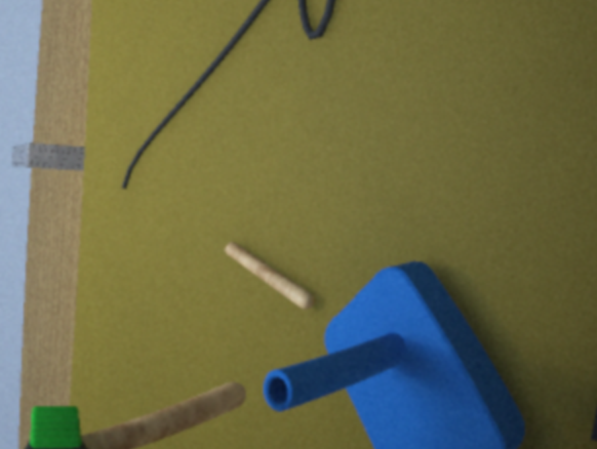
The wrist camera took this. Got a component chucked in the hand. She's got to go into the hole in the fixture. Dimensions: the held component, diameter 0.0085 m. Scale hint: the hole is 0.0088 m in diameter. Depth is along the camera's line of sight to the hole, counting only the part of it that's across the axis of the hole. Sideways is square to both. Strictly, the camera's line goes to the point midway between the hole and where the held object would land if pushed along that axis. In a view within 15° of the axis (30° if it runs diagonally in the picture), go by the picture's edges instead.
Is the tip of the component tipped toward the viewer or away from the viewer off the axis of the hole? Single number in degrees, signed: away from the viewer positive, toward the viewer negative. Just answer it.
-12

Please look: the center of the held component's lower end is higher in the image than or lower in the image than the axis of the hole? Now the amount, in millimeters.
3.0 mm higher

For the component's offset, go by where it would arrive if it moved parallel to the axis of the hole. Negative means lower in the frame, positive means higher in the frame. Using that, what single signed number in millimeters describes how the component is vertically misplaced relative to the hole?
+3.0 mm

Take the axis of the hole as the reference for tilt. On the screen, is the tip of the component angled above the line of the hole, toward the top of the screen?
Yes

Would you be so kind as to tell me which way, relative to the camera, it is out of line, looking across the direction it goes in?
Away from the camera

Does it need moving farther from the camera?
No.

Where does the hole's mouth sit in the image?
[276, 391]

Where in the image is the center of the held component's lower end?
[243, 390]

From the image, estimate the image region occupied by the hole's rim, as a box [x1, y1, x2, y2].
[267, 377, 286, 404]

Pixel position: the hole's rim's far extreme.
[267, 393]

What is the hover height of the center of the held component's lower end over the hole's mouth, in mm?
9.1

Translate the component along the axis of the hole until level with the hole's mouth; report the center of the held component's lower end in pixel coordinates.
[266, 384]
